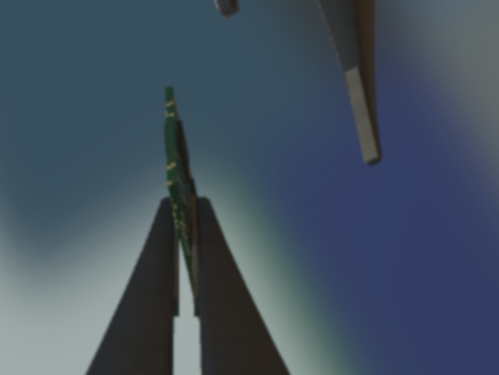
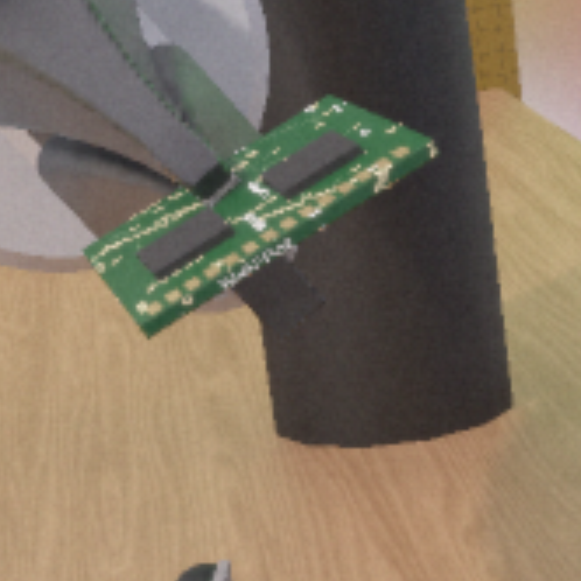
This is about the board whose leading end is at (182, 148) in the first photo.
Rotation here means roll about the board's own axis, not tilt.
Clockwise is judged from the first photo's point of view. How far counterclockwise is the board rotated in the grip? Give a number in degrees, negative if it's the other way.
10

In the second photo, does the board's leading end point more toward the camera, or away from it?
toward
